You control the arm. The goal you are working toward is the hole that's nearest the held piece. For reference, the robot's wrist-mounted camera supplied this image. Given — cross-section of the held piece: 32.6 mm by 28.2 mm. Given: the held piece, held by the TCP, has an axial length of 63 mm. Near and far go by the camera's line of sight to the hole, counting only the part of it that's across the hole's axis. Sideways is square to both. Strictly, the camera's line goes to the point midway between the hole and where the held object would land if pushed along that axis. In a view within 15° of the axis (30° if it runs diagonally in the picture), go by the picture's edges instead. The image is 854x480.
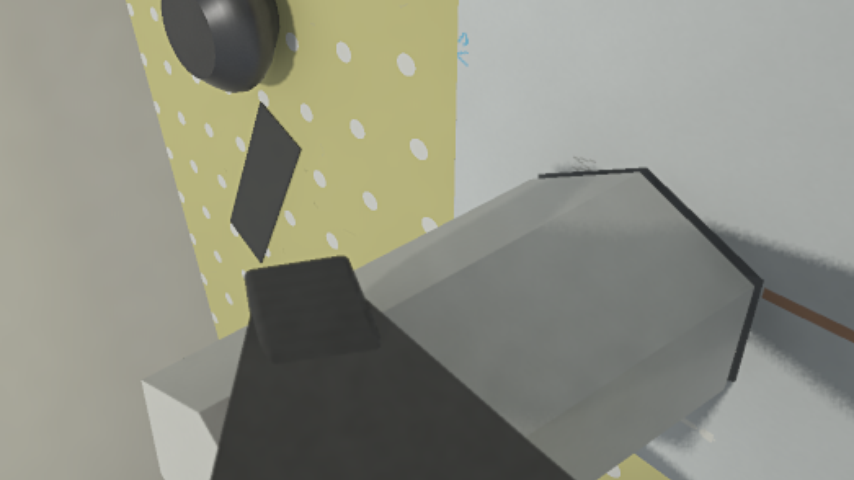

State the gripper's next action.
It's lined up and straight, so guide it straight in.
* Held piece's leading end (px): (620, 276)
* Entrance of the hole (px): (629, 270)
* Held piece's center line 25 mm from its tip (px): (479, 360)
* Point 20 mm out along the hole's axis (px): (518, 339)
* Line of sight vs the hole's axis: 48.1°
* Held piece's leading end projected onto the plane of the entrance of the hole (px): (629, 270)
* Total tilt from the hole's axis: 2.0°
